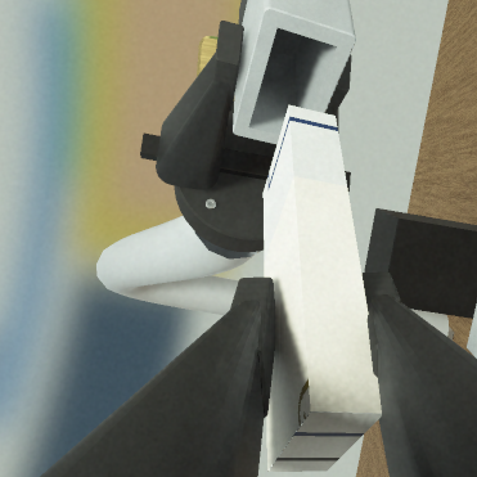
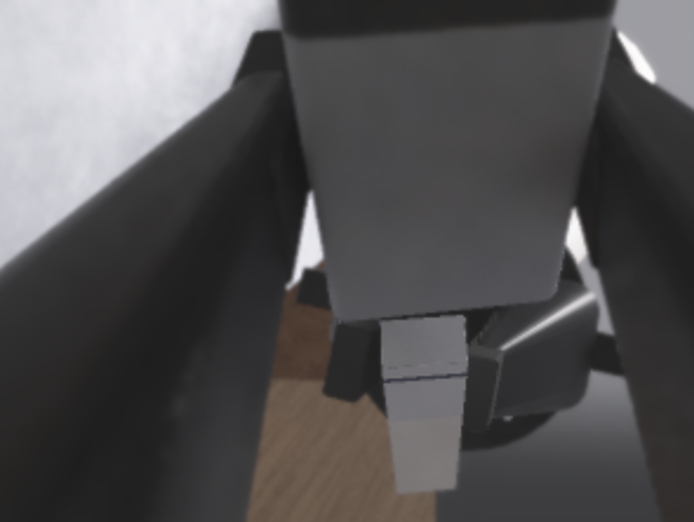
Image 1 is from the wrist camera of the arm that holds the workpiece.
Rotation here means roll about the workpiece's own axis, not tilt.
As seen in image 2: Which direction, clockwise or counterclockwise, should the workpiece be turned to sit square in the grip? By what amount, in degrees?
18 degrees clockwise
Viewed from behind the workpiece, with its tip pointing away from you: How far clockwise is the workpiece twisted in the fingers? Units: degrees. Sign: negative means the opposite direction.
18
